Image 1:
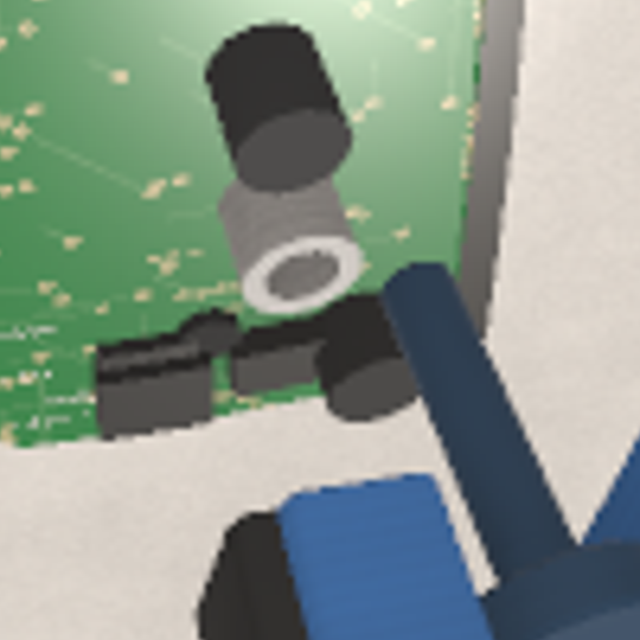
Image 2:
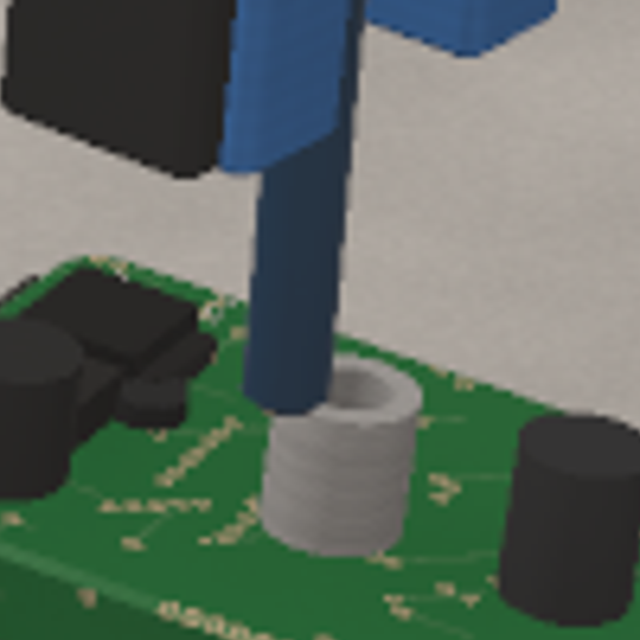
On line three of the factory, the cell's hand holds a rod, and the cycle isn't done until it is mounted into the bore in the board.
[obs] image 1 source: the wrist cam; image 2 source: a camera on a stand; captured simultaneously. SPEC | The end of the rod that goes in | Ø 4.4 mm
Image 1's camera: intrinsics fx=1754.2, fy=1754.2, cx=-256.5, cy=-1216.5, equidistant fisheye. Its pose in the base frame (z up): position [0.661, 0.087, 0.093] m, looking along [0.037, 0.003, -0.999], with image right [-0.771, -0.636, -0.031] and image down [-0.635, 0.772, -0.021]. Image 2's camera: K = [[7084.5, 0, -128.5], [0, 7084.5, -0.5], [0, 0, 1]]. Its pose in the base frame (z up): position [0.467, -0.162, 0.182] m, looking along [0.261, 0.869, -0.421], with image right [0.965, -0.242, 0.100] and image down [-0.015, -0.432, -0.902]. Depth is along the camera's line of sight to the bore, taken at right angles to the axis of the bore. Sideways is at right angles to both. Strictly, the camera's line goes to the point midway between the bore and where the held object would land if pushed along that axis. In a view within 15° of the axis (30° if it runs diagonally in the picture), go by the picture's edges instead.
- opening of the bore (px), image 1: [302, 275]
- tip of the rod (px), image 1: [412, 277]
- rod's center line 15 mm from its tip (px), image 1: [489, 453]
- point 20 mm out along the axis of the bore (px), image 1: [383, 516]
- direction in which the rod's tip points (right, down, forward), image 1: [0.00, -0.02, 1.00]
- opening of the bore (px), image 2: [349, 388]
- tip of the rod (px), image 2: [284, 401]
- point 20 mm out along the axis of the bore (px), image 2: [401, 30]
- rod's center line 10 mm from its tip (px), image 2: [300, 222]
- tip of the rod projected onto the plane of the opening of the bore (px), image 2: [280, 431]
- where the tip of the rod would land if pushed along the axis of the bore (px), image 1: [404, 259]

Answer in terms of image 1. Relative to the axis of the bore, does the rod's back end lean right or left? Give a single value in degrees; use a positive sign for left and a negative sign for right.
-0.9

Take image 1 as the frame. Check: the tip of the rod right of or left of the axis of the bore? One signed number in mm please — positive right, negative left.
6.0

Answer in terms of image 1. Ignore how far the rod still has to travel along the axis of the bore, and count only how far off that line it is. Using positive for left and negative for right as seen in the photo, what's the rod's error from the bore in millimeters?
-6.0 mm

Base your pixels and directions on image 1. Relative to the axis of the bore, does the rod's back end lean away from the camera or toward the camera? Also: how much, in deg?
away, 2.6°
